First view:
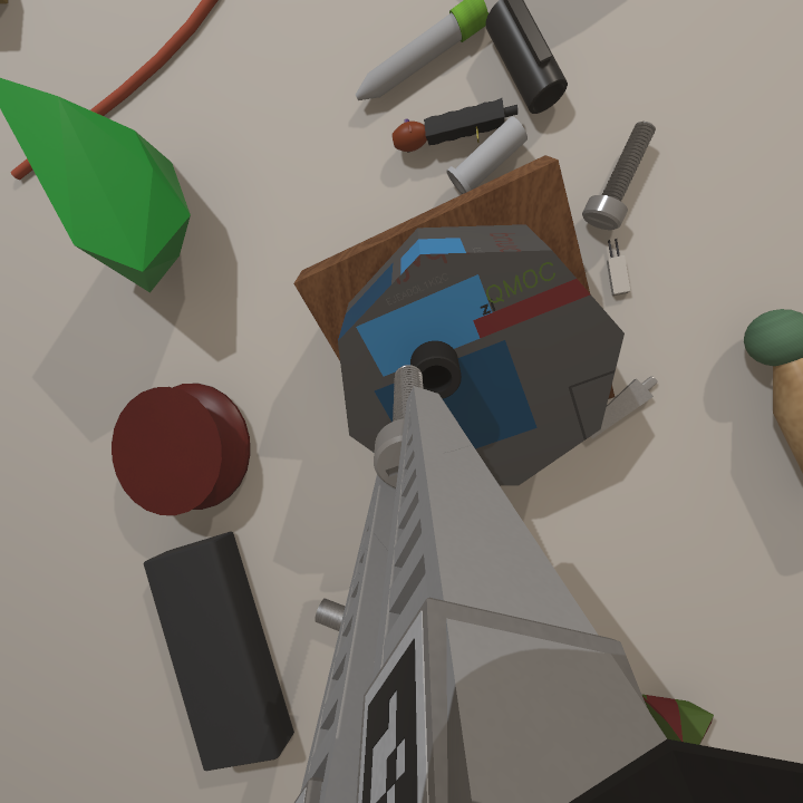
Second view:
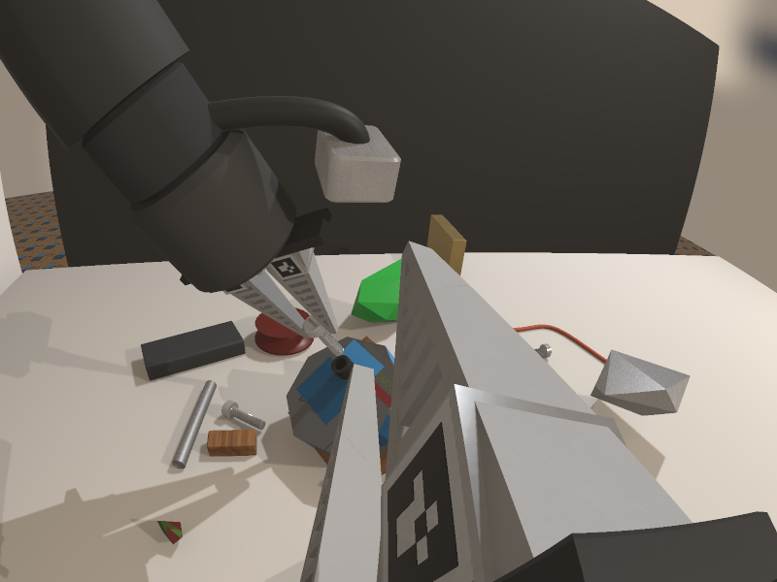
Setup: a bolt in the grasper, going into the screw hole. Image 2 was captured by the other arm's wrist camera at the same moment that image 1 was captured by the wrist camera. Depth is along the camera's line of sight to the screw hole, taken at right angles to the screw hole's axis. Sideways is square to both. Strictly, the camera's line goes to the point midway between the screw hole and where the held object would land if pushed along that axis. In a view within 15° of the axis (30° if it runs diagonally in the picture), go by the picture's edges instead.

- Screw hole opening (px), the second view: (340, 363)
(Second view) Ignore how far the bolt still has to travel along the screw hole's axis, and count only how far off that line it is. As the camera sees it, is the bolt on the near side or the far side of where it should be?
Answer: the far side
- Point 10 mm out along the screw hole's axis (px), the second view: (333, 356)
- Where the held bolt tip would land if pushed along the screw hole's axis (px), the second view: (341, 353)
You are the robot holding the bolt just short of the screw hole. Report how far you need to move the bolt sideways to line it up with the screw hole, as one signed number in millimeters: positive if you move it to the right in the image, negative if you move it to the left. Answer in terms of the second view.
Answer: -6 mm
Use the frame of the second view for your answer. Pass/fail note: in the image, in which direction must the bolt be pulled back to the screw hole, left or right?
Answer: Left
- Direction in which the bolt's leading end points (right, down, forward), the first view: [0.00, -0.54, 0.84]
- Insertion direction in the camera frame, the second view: [0.38, 0.60, 0.71]
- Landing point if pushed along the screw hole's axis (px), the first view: (408, 371)
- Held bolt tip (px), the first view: (408, 376)
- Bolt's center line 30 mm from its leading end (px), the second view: (318, 328)
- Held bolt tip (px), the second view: (339, 351)
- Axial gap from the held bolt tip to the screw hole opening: 3 mm
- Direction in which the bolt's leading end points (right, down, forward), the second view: [0.38, 0.60, 0.71]
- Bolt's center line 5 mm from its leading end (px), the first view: (408, 386)
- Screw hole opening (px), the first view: (436, 379)
